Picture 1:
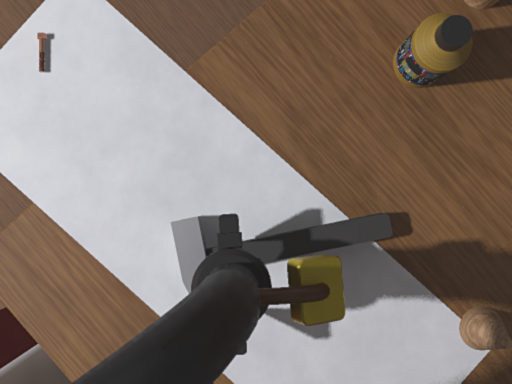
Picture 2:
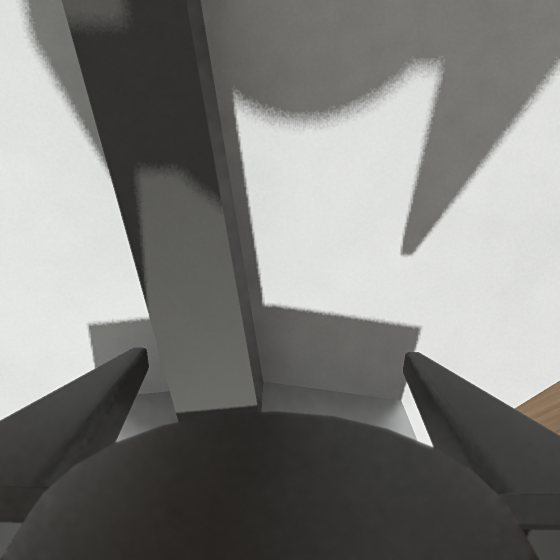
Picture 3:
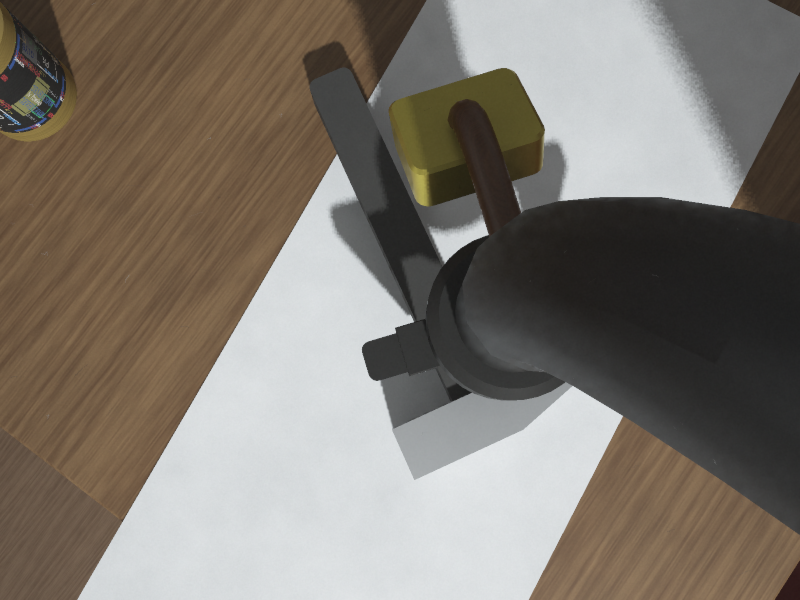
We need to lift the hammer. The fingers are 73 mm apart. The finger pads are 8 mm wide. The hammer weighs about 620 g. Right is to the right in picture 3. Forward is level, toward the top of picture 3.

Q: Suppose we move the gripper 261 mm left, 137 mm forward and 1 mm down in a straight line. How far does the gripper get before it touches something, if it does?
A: About 241 mm
